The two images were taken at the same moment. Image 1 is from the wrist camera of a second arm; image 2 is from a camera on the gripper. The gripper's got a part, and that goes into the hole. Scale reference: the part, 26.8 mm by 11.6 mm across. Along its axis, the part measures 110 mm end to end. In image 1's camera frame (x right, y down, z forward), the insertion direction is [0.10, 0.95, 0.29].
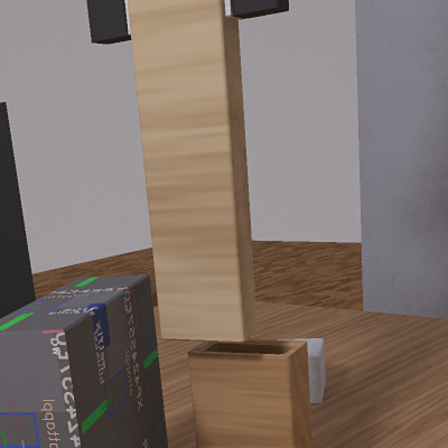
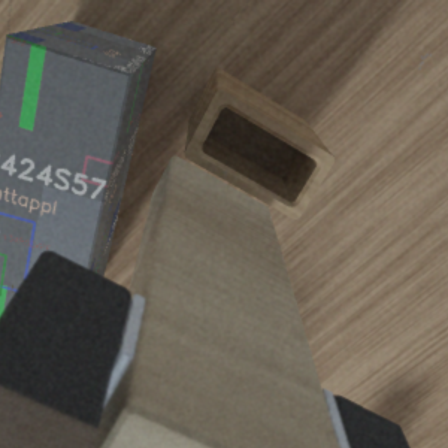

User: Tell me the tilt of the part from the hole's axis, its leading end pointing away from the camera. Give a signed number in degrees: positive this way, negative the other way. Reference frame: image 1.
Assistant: 0

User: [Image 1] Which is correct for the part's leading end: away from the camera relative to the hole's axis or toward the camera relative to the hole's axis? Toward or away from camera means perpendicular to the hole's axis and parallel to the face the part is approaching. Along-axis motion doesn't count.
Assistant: Toward

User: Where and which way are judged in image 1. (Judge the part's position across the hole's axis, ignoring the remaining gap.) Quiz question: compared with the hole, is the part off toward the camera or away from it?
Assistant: Toward it

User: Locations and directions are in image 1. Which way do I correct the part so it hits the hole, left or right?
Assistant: right

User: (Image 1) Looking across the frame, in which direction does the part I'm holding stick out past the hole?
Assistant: To the left.

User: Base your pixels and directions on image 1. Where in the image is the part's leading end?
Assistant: (209, 336)

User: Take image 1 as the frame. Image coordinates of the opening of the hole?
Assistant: (247, 346)

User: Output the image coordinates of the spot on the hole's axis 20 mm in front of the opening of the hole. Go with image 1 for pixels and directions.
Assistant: (242, 282)

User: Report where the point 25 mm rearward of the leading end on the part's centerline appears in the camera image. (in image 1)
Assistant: (202, 252)

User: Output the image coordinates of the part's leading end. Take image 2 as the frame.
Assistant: (211, 202)

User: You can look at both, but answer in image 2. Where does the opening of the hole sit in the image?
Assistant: (259, 157)

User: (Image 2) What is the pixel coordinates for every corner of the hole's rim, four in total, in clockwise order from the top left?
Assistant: (223, 106), (319, 163), (293, 205), (199, 151)

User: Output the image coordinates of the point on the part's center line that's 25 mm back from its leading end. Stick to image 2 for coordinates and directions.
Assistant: (212, 235)

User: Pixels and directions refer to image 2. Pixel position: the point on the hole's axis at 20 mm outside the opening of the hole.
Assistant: (266, 176)

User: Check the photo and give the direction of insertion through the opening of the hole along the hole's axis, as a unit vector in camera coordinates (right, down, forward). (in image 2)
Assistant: [-0.02, -0.47, 0.88]

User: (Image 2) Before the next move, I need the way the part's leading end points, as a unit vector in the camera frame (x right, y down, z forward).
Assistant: [-0.03, -0.47, 0.88]

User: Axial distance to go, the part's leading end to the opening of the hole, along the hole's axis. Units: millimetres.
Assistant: 6.7 mm

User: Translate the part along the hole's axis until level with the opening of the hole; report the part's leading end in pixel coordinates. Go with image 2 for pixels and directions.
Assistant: (211, 195)

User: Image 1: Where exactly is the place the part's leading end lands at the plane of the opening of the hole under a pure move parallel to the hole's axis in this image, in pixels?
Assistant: (211, 358)

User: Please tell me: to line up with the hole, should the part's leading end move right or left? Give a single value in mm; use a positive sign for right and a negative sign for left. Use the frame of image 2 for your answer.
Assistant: +12.0

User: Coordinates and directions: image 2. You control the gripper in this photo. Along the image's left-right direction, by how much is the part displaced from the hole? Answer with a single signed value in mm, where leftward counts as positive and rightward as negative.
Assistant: +12.0 mm
